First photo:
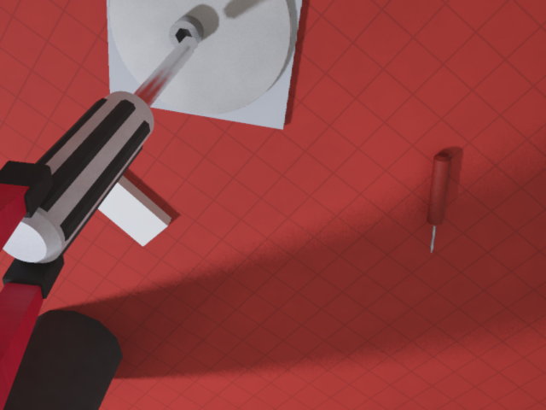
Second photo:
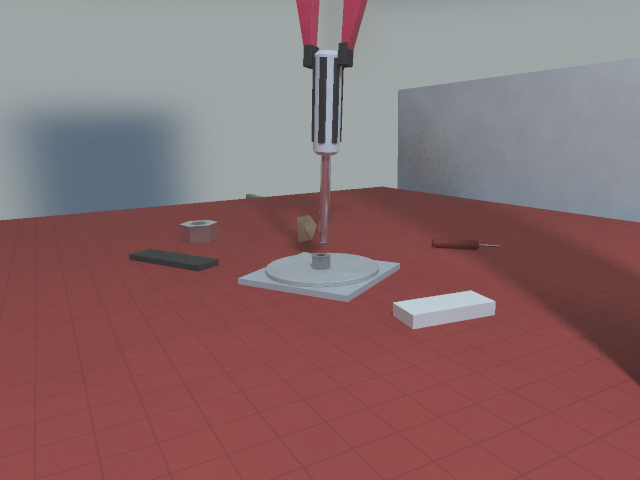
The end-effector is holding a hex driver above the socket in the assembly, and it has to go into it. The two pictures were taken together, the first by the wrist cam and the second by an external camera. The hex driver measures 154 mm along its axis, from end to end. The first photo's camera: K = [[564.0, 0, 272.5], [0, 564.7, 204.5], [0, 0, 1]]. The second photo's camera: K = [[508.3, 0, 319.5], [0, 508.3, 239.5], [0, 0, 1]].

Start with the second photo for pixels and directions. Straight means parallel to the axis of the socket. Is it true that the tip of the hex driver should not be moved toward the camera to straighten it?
No

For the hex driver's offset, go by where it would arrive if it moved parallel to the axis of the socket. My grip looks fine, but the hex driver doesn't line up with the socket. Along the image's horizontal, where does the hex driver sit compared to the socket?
To the right of it.

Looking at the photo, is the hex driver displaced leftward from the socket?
No

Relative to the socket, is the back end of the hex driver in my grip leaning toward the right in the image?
Yes

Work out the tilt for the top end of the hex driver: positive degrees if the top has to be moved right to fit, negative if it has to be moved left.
-3°

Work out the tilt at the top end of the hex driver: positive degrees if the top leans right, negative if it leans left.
+3°

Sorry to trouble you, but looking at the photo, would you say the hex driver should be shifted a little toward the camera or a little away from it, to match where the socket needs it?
toward
